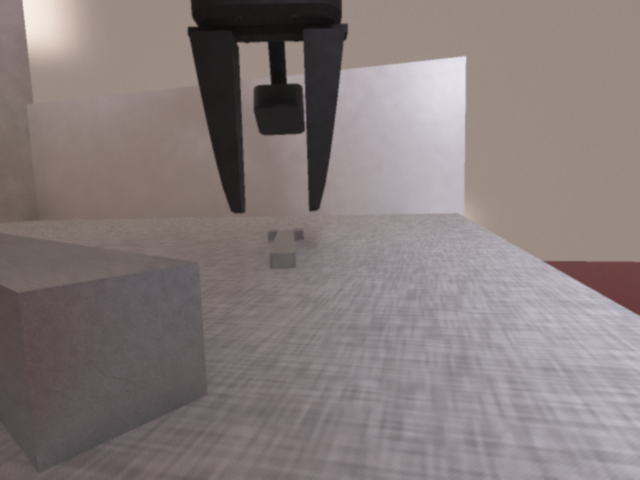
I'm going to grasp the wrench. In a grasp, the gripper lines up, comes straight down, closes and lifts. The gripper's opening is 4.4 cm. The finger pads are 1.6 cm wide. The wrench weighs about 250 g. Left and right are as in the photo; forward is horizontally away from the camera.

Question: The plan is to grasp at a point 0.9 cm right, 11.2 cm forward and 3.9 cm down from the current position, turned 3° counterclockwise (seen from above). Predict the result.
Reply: A finger hits the wrench on the way in.
